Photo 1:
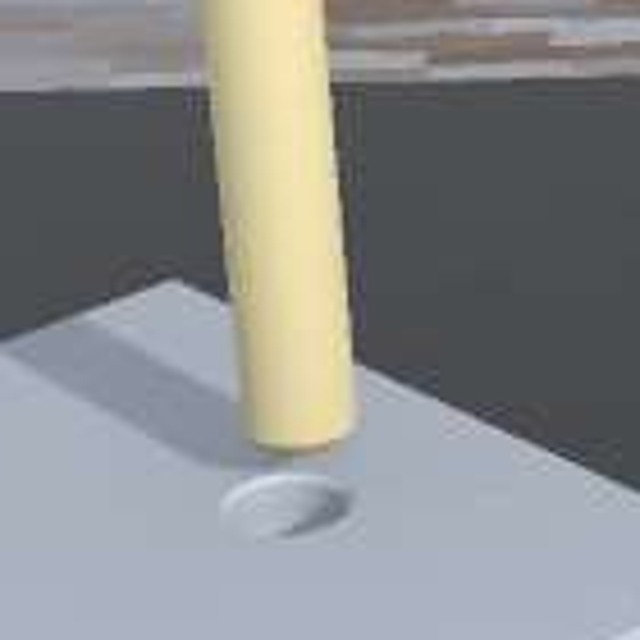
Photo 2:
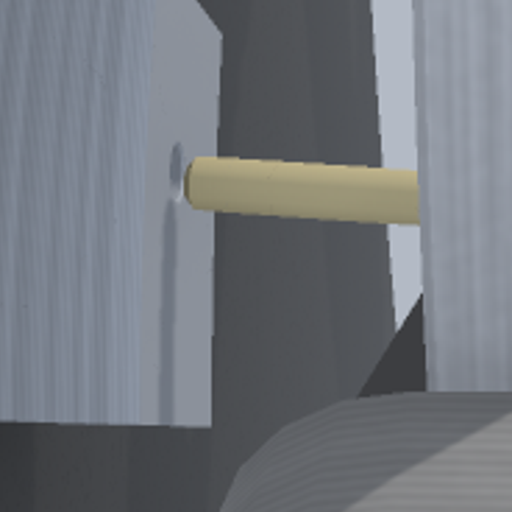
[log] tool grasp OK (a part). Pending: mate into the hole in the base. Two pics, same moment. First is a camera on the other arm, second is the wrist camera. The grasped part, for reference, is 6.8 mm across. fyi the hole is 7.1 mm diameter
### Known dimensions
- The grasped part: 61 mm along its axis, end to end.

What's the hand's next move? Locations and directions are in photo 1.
Swing the part's rear end 6° toward the camera, pivoting on its tip. Shift the part 1.2 mm left and 3.1 mm toward the camera. Then push it straight in.
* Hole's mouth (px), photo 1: [287, 503]
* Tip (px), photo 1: [302, 443]
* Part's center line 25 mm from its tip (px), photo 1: [264, 30]
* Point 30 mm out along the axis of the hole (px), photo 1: [243, 13]
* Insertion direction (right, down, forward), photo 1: [0.07, 0.90, 0.44]
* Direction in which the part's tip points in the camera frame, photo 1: [0.08, 0.93, 0.35]
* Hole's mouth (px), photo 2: [178, 172]
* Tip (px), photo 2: [188, 182]
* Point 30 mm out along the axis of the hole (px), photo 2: [405, 170]
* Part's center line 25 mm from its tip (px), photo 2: [379, 195]
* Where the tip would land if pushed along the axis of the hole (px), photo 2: [172, 182]
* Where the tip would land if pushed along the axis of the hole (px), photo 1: [305, 477]
